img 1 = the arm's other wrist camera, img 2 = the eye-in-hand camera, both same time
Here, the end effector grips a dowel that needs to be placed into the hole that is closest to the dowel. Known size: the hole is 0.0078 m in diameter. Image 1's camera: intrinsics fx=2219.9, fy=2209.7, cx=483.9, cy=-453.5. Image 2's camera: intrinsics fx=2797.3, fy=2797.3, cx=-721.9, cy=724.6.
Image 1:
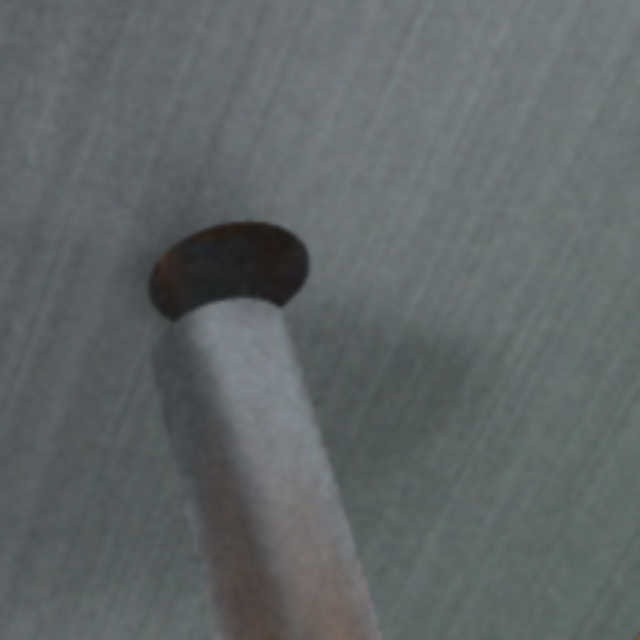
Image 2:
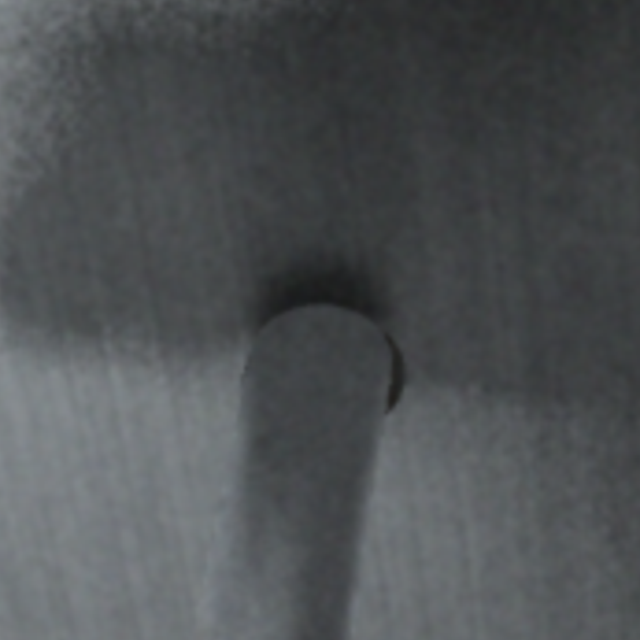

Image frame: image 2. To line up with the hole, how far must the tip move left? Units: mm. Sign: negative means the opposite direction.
-0.1
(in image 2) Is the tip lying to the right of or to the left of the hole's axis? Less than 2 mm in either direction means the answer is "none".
none
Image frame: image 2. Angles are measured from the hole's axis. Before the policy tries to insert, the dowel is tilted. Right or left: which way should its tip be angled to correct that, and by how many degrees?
Left, 6 degrees
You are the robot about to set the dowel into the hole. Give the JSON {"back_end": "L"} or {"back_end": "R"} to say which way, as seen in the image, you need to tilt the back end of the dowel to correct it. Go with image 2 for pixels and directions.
{"back_end": "R"}
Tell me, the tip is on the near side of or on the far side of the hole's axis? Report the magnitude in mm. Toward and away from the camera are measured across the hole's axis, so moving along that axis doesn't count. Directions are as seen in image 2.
near side, 2.4 mm
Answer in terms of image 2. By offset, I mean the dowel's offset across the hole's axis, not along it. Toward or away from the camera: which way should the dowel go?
Away from the camera
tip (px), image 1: (218, 337)
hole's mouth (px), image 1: (230, 276)
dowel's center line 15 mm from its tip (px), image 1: (297, 633)
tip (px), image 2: (320, 357)
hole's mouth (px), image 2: (323, 379)
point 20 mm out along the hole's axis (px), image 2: (327, 632)
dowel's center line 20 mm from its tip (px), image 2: (277, 610)
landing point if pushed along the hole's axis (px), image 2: (320, 339)
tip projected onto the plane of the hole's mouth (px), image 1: (213, 310)
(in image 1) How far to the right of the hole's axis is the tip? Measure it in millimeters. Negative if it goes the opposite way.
-1.0
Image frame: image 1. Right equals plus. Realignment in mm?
1.0 mm
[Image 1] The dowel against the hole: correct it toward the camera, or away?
toward the camera
